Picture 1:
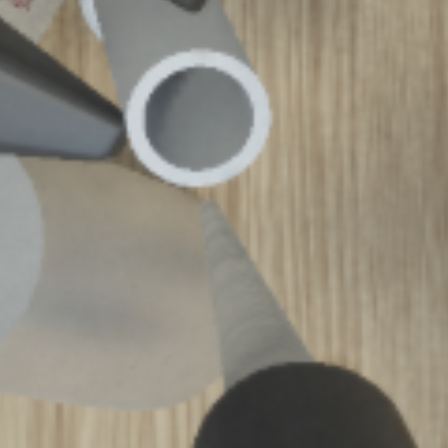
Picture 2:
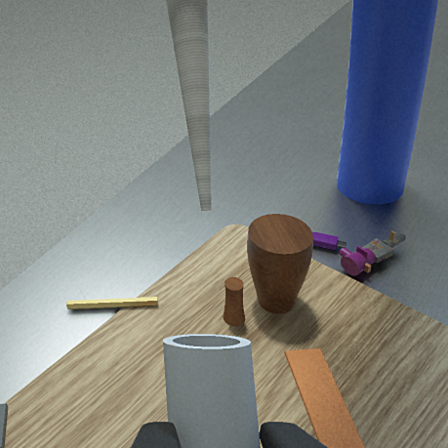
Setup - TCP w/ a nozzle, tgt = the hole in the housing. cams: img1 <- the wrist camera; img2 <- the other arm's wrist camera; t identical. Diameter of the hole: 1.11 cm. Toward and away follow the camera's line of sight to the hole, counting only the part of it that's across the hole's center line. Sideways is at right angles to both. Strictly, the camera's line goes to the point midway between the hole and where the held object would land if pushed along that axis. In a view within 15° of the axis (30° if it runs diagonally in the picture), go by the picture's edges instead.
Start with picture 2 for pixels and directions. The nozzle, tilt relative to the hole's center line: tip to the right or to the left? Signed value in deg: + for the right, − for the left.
1
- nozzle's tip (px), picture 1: [209, 208]
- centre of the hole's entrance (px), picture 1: [198, 118]
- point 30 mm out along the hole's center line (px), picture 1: [243, 236]
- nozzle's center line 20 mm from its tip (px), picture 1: [242, 299]
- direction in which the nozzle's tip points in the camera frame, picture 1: [0.01, -0.22, 0.98]
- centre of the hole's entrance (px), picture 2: [205, 340]
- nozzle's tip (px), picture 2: [206, 210]
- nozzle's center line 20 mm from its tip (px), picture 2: [196, 99]
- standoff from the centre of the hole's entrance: 21.9 mm
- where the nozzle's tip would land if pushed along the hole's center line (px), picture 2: [216, 342]
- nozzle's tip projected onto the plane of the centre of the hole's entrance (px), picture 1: [180, 125]
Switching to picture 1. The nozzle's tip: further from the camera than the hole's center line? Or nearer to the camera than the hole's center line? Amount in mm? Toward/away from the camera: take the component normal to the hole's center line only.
0.1 mm further
